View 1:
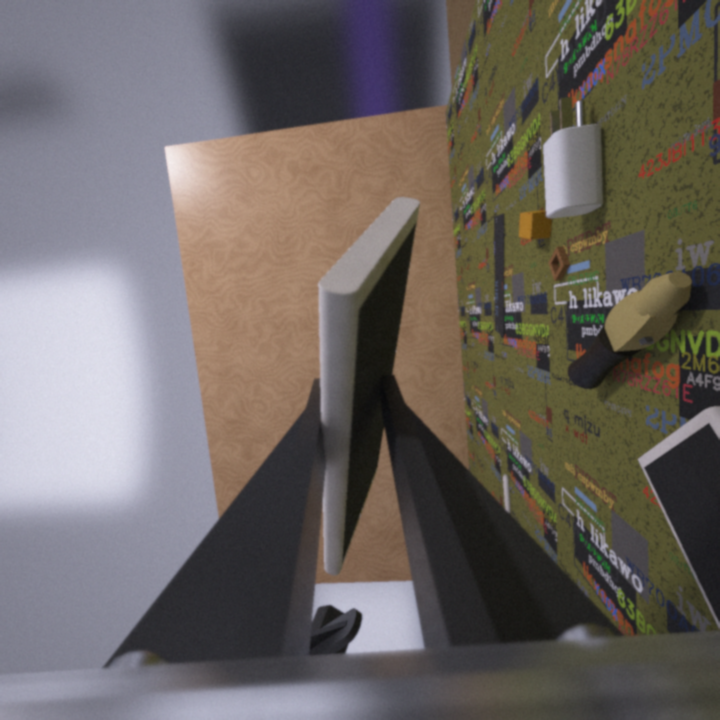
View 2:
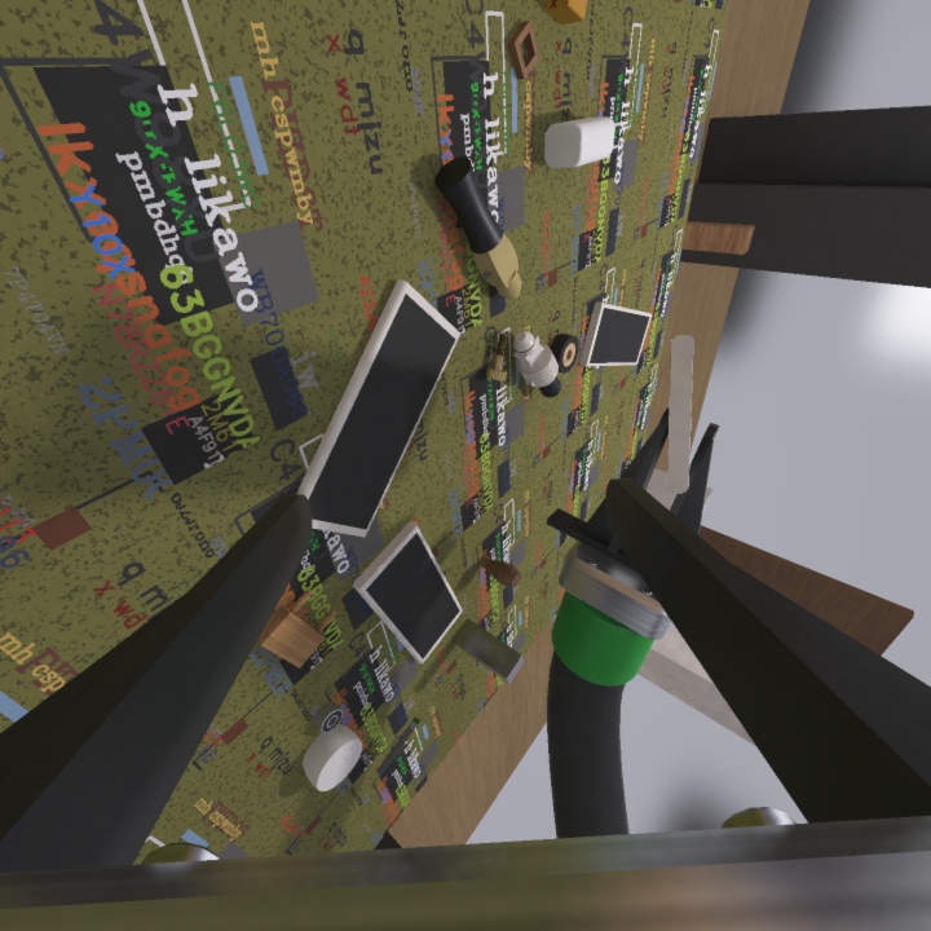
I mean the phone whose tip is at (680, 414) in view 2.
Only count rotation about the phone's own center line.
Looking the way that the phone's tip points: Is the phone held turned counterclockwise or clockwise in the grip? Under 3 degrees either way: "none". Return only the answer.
Clockwise

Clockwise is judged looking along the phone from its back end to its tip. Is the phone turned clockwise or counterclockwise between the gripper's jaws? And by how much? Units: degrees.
Clockwise, 22 degrees

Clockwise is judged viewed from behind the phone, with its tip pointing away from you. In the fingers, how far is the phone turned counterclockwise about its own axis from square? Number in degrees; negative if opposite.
-22
